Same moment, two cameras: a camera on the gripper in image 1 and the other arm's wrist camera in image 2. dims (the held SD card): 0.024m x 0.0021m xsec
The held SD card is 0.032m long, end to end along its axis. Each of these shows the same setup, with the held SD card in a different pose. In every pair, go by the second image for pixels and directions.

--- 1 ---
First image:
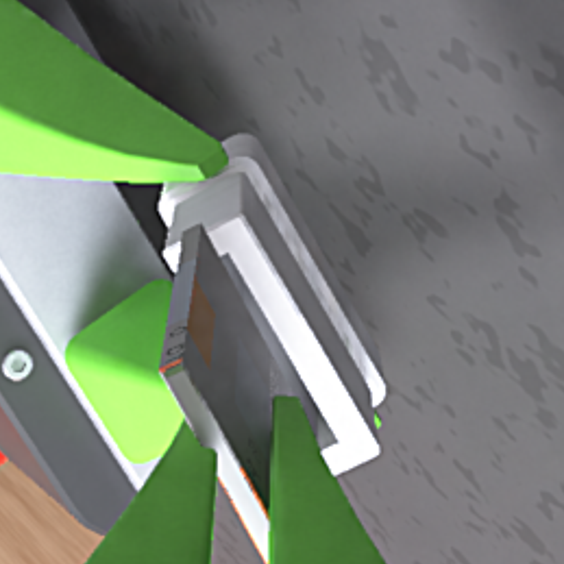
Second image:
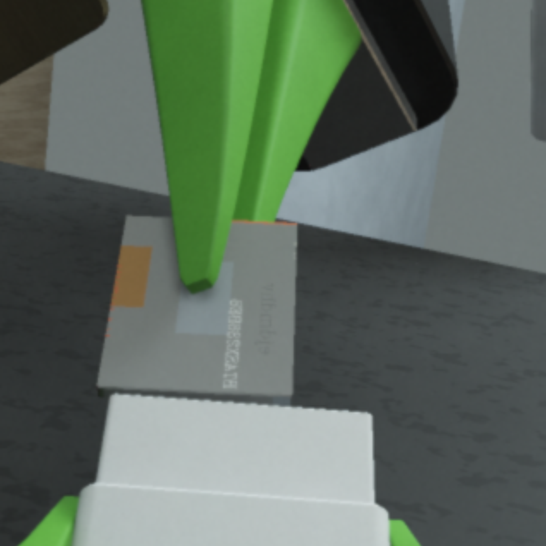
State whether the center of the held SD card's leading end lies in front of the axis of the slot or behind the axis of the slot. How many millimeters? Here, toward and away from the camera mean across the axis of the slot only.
0 mm

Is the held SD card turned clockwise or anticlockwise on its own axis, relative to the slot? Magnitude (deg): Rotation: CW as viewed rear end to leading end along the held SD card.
clockwise, 2 degrees

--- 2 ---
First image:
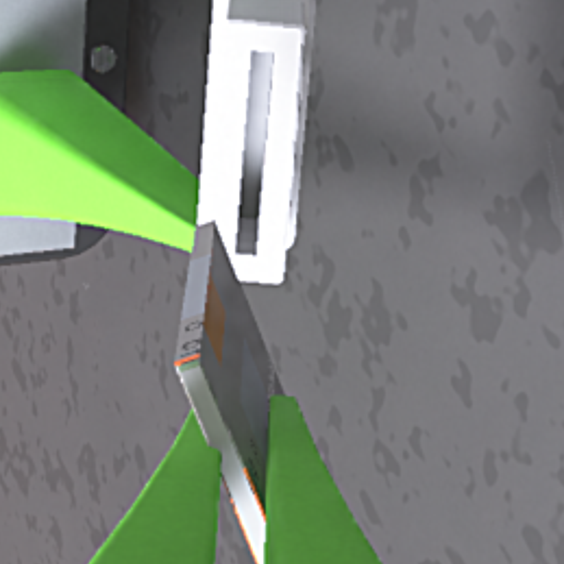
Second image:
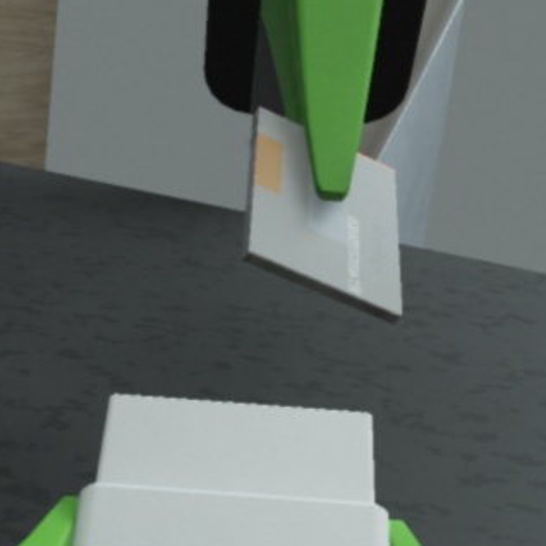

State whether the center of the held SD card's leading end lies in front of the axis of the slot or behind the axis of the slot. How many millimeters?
behind, 1 mm

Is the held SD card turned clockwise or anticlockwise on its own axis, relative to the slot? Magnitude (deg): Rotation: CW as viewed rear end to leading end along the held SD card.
anticlockwise, 25 degrees
